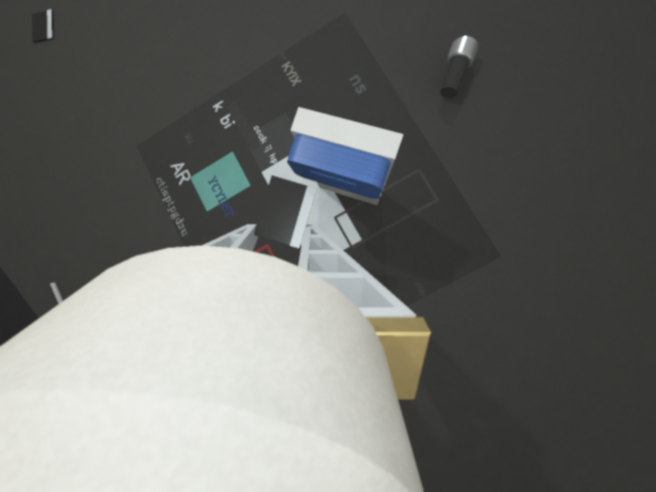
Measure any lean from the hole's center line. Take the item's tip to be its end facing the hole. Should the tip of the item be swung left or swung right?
It should be swung right.

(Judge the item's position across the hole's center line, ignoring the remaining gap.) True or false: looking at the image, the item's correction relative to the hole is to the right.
True
